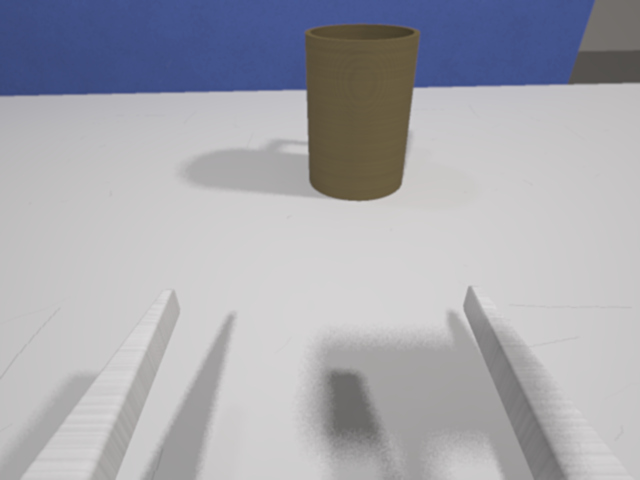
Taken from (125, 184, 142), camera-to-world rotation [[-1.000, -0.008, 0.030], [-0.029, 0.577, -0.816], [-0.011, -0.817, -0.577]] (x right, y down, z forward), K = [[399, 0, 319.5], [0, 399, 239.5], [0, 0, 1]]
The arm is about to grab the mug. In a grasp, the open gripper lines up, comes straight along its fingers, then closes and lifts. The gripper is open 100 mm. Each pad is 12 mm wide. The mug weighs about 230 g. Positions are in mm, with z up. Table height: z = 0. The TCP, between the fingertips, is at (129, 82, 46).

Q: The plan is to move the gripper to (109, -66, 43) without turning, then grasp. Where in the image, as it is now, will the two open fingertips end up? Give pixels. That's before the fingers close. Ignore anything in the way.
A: (281, 144) and (434, 142)

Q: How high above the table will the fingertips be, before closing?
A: 43 mm

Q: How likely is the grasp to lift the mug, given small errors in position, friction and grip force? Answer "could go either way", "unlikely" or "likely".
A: unlikely

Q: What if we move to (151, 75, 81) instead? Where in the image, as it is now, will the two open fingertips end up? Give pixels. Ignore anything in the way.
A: (93, 200) and (411, 196)

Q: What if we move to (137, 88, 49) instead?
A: (145, 305) and (447, 301)

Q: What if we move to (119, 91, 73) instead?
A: (181, 251) and (526, 247)

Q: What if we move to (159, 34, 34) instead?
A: (153, 244) and (367, 241)

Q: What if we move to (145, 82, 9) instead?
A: (158, 365) and (407, 363)

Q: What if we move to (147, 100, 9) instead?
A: (135, 404) and (408, 401)
